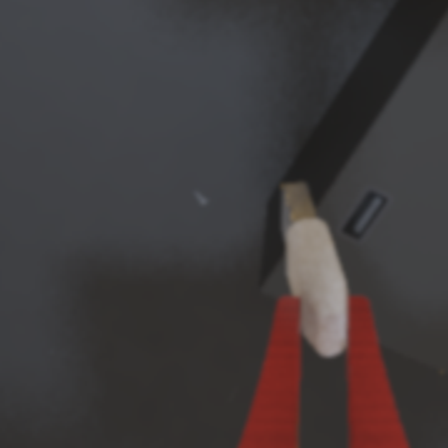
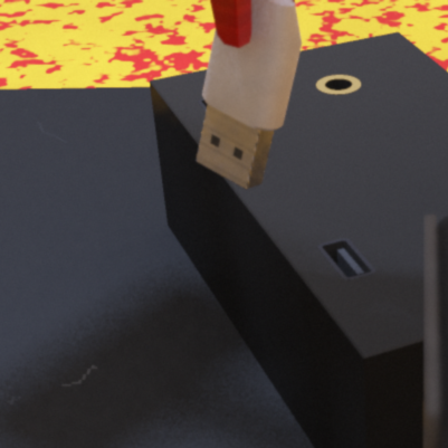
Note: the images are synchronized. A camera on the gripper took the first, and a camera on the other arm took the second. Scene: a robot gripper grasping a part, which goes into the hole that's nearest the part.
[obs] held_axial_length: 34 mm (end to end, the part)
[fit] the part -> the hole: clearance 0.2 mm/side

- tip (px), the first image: [294, 206]
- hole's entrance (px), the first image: [364, 215]
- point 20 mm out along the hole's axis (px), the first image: [367, 267]
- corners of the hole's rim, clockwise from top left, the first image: [369, 188], [389, 198], [359, 241], [339, 231]
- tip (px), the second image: [228, 173]
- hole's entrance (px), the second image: [346, 258]
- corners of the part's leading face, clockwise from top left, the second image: [195, 161], [211, 156], [262, 184], [246, 190]
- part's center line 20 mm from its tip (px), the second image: [251, 69]
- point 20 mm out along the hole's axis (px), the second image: [342, 165]
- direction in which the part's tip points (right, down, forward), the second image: [-0.26, 0.84, 0.48]
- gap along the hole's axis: 21 mm
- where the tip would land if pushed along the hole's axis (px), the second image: [237, 270]
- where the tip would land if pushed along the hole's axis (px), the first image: [296, 156]

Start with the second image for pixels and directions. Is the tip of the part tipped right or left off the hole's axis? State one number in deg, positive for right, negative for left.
-16

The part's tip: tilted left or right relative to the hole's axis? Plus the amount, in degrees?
16° left

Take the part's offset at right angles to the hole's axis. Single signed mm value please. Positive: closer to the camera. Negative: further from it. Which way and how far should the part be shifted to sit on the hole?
-2

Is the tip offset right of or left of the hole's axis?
left

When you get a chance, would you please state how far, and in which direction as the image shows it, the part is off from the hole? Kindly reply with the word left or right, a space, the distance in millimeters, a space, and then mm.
left 20 mm

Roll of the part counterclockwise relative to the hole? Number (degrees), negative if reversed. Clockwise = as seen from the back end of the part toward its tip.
+30

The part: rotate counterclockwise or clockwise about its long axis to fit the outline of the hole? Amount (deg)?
30° clockwise

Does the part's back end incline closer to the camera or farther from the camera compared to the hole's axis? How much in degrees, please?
3° farther

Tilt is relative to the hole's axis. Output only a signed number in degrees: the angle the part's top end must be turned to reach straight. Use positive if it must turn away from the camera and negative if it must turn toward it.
-3

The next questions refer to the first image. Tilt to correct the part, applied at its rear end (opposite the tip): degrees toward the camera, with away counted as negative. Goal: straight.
11°

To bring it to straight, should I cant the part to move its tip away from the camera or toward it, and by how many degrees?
Tip away from the camera, 11°

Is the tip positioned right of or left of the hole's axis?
left
